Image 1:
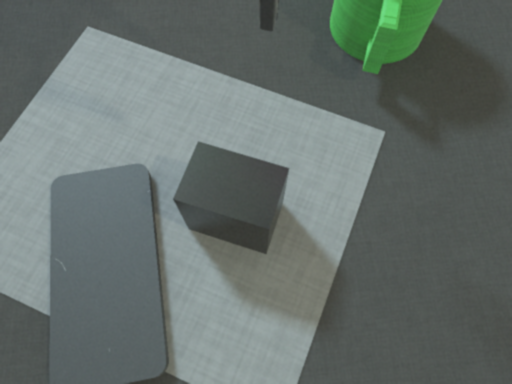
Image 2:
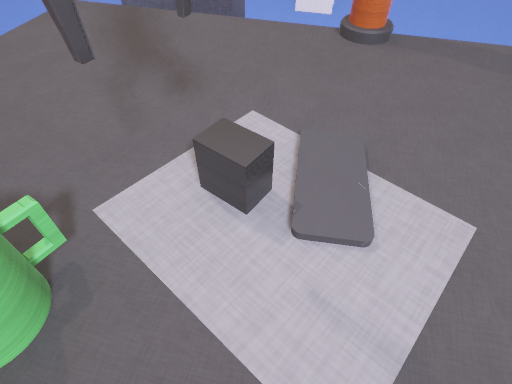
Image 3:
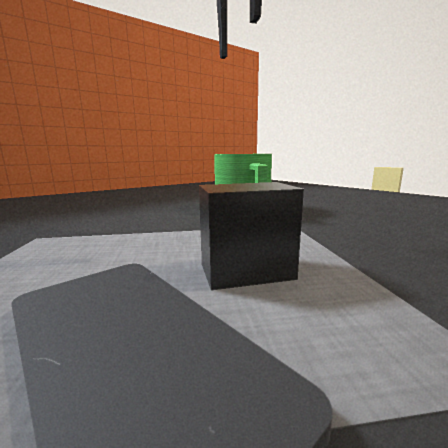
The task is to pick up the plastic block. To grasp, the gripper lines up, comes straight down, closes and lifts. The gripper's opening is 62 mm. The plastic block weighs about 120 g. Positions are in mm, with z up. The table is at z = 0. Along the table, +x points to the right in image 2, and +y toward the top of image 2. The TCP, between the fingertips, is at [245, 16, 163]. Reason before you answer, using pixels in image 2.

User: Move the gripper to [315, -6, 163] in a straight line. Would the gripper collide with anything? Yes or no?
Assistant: Path of the gripper's tip: [141, 35] to [275, 55]
Height above the table: 163 mm to 163 mm
Nothing is in the way.
Answer: No
